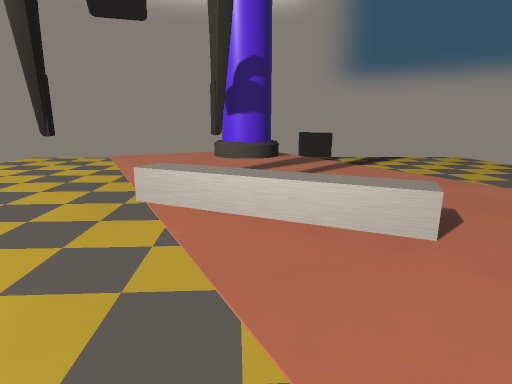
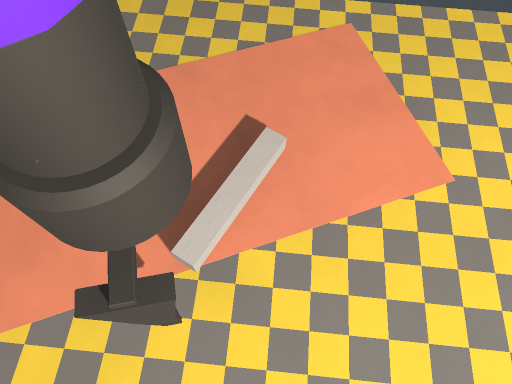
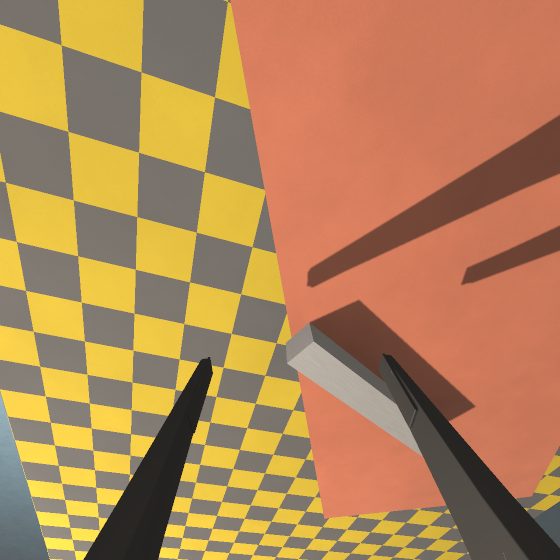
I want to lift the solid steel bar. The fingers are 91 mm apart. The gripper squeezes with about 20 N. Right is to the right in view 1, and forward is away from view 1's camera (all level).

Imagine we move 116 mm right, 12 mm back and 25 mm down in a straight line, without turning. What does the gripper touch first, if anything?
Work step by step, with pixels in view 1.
Path of the gripper's tip: [139, 135] to [331, 181]
Height above the table: 37 mm to 11 mm
After 81 mm, a finger hits the solid steel bar at [190, 170].
Answer: The solid steel bar
